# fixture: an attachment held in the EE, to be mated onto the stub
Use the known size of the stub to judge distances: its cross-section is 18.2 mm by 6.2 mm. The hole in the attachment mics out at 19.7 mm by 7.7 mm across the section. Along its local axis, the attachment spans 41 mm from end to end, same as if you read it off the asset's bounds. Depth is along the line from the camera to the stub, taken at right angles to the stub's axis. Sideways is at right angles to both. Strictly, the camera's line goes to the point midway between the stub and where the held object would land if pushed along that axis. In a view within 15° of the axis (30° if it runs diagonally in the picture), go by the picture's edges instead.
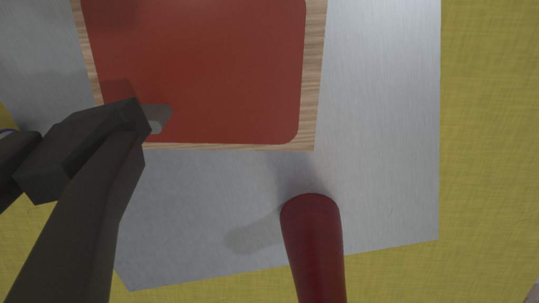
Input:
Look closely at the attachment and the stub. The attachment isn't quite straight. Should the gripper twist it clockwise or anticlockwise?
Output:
clockwise
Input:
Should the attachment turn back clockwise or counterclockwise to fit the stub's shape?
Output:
clockwise
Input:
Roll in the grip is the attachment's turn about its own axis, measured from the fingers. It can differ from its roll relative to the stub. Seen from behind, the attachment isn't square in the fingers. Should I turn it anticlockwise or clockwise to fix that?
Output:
clockwise
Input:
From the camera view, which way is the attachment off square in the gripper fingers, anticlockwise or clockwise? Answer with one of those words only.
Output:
anticlockwise
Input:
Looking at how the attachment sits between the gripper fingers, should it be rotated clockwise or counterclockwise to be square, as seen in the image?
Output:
Clockwise
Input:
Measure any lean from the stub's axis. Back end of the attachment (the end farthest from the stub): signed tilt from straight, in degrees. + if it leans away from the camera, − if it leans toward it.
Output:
2°
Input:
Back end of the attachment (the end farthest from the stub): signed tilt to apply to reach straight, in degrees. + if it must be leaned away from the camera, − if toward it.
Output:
-2°
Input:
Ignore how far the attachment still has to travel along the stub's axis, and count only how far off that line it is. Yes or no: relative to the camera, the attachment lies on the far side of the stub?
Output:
No
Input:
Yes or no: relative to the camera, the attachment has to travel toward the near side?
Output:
No
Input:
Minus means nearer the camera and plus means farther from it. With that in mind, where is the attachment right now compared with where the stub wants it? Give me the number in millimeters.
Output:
-2.9 mm
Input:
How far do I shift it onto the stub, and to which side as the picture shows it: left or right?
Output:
8.9 mm to the right
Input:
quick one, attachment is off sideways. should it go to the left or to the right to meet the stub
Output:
to the right
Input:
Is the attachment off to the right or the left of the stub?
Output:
It's off to the left.
